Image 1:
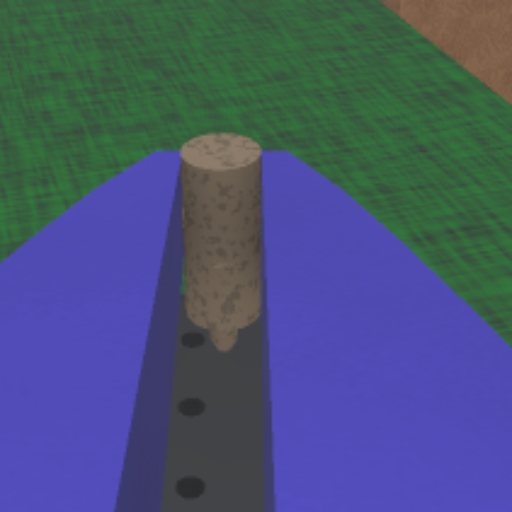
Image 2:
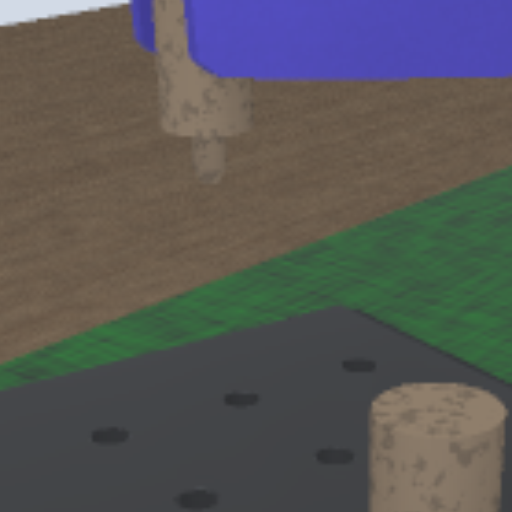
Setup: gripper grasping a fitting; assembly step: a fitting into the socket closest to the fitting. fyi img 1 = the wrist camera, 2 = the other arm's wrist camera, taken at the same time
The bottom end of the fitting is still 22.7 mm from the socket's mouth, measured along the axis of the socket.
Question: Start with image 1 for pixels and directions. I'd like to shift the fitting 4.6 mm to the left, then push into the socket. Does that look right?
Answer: Yes. It's already straight, so go ahead.
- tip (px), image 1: (224, 347)
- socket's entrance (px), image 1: (190, 486)
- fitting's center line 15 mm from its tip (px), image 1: (222, 245)
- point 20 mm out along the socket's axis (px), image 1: (188, 365)
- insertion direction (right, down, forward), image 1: [0.00, 0.93, 0.37]
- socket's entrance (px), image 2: (241, 398)
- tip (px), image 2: (210, 182)
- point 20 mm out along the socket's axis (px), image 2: (235, 218)
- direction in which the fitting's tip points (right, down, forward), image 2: [-0.01, 0.85, 0.52]
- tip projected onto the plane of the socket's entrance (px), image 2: (219, 384)
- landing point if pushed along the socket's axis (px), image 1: (224, 486)
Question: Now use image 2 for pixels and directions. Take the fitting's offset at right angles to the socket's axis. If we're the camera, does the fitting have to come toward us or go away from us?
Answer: toward us
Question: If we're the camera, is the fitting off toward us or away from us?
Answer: away from us
